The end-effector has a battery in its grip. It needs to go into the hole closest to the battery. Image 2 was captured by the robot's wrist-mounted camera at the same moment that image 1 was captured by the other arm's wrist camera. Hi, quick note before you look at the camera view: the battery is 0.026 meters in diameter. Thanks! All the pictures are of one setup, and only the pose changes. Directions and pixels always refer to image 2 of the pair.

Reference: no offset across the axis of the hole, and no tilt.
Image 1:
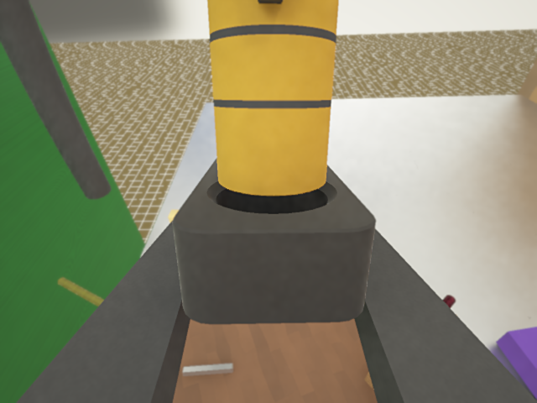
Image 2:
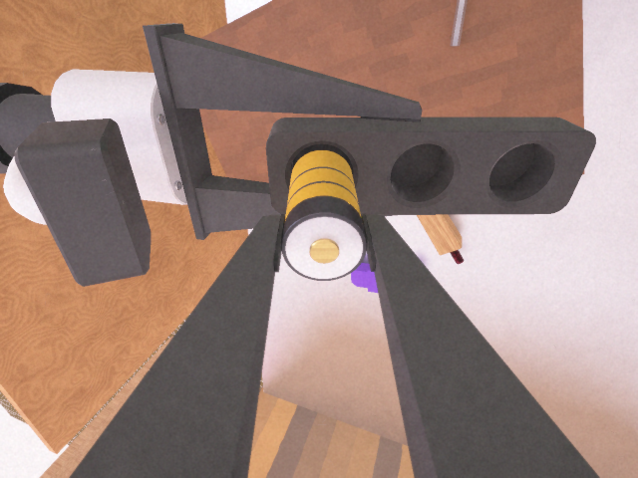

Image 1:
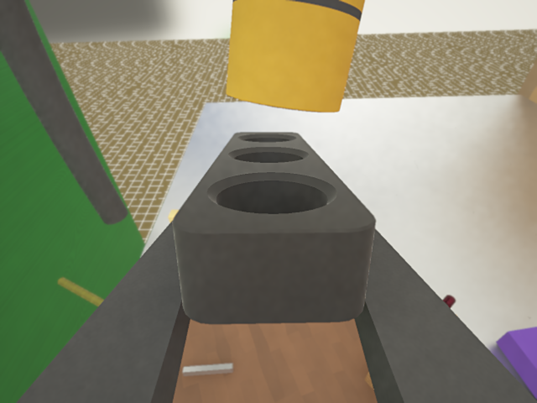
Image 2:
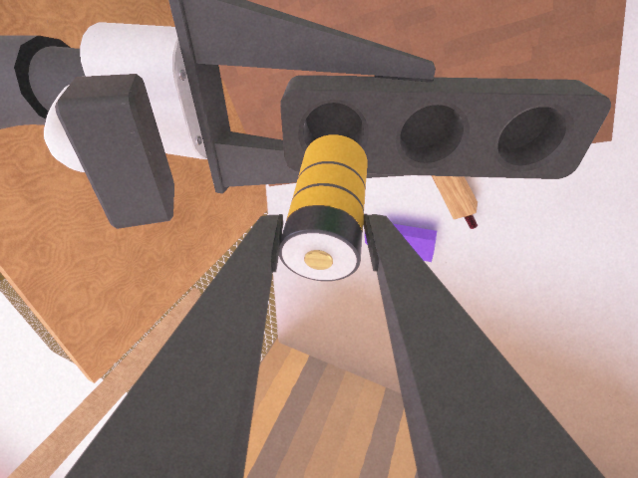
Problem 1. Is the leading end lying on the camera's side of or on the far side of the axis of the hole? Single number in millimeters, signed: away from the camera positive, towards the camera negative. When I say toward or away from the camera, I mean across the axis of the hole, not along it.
2.4

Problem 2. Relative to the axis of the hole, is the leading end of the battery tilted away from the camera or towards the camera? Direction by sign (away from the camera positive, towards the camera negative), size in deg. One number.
-7.7

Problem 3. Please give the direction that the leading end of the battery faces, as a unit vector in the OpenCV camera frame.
[0.13, -0.74, 0.66]

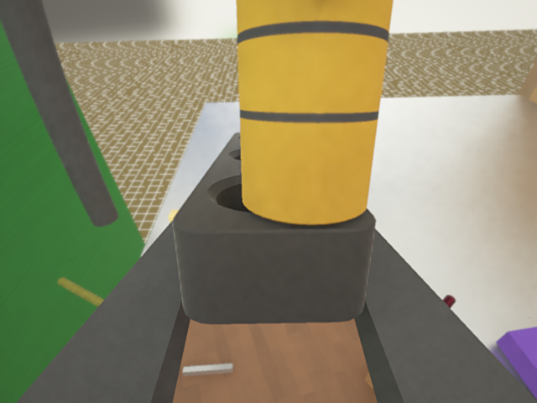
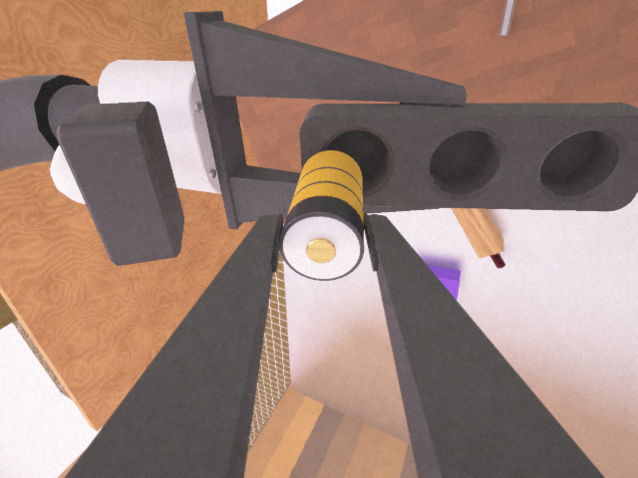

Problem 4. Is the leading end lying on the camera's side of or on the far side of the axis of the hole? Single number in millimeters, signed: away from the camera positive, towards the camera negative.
7.0

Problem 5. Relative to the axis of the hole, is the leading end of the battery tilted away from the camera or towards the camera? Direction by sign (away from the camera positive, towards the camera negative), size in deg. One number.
0.0

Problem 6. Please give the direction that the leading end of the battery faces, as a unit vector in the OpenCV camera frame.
[0.09, -0.56, 0.82]

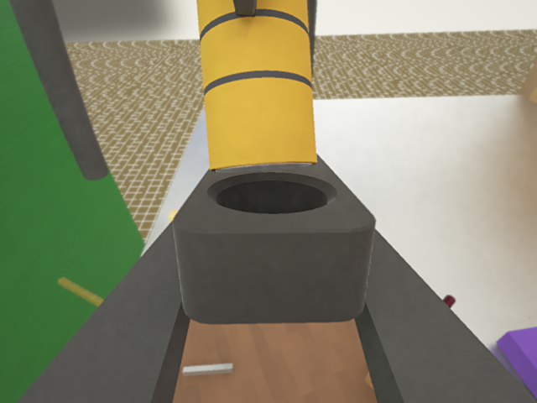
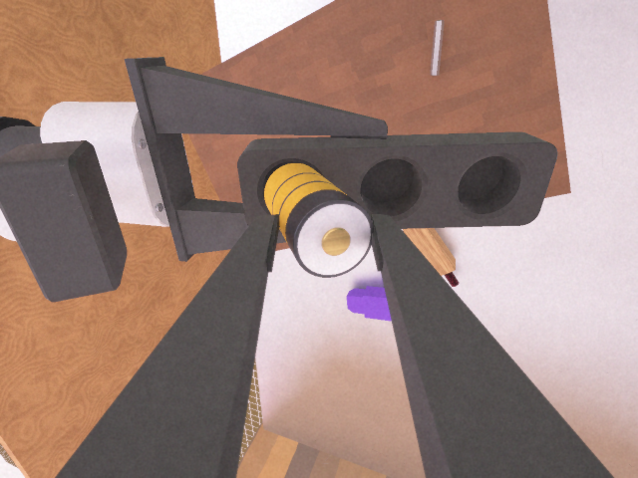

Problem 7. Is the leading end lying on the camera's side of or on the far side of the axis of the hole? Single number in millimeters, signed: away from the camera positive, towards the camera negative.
-2.2

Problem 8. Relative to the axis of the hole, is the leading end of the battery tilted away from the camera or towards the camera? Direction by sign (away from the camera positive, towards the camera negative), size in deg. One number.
7.7

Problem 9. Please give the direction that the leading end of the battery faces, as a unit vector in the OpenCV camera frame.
[-0.32, -0.39, 0.86]
